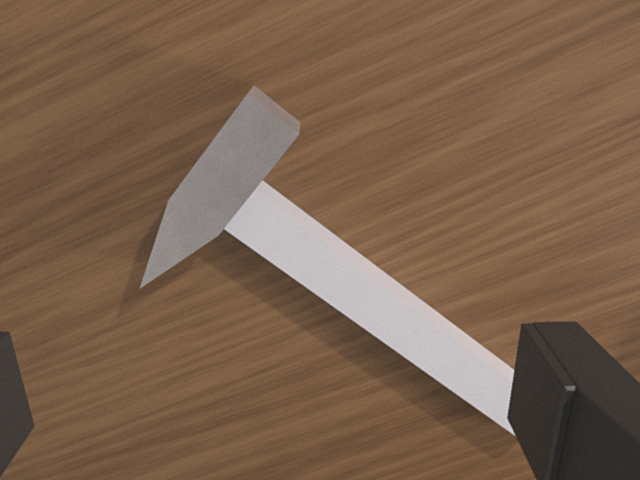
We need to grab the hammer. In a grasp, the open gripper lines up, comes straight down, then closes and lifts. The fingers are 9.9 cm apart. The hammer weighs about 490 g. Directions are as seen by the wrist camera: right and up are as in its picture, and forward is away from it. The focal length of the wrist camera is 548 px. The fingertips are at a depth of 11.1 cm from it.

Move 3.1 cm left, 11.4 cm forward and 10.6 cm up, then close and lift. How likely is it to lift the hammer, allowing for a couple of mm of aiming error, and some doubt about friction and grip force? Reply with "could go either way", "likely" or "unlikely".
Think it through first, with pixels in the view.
Open fingertips: (97, 51) and (339, 48)
Their height above the table: 1.3 cm
Way in: clear.
Between the pads: nothing. They close 0.4 cm to the side of it.
Answer: unlikely

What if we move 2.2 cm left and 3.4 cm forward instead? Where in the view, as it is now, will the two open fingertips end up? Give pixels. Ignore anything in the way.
(9, 346) and (383, 340)

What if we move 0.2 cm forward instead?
(29, 377) and (509, 369)

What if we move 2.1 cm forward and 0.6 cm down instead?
(71, 383) and (482, 377)

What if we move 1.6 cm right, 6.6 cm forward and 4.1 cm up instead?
(183, 199) and (489, 195)

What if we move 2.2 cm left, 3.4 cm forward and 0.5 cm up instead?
(8, 326) and (383, 320)

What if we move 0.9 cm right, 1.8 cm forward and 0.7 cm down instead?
(104, 389) and (524, 382)

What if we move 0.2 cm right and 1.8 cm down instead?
(34, 471) and (525, 463)
